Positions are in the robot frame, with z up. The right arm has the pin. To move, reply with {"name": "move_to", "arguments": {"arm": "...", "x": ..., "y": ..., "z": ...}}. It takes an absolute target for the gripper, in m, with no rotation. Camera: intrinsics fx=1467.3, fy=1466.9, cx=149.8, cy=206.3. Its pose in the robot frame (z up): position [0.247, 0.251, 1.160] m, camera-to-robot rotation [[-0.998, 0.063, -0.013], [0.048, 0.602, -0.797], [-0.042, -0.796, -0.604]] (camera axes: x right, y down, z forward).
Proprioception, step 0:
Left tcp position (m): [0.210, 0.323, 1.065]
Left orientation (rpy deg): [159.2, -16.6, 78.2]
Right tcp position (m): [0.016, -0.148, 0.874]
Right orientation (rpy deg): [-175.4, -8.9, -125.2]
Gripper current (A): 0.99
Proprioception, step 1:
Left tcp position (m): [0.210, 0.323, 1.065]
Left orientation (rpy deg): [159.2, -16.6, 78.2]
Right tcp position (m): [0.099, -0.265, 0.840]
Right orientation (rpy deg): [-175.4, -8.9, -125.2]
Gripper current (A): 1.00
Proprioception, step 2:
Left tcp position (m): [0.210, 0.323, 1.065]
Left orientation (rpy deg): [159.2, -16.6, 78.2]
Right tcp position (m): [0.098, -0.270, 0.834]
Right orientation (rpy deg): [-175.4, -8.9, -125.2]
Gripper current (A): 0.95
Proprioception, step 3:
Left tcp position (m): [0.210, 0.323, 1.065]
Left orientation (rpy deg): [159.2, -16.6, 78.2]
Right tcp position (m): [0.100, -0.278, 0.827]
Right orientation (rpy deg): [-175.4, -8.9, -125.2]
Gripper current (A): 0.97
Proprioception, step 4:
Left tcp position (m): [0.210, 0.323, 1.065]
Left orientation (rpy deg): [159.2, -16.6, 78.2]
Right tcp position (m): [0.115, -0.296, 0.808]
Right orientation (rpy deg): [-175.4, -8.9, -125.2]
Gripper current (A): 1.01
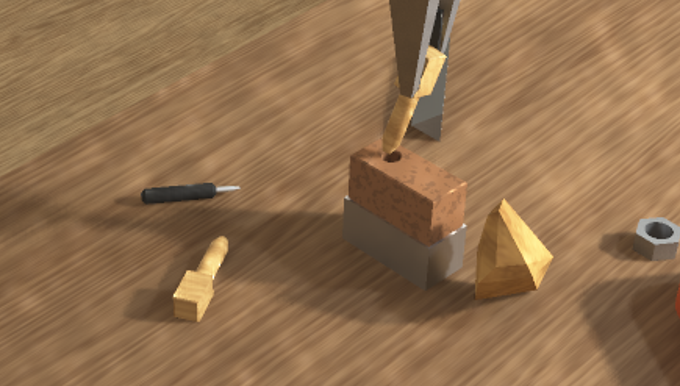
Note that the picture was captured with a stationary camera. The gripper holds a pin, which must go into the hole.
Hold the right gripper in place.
{"name": "move_to", "arguments": {"arm": "right", "x": 0.115, "y": -0.296, "z": 0.808}}
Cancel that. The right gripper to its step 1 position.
{"name": "move_to", "arguments": {"arm": "right", "x": 0.099, "y": -0.265, "z": 0.840}}
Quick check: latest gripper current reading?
1.01 A
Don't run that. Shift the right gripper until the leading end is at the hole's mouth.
{"name": "move_to", "arguments": {"arm": "right", "x": 0.113, "y": -0.295, "z": 0.805}}
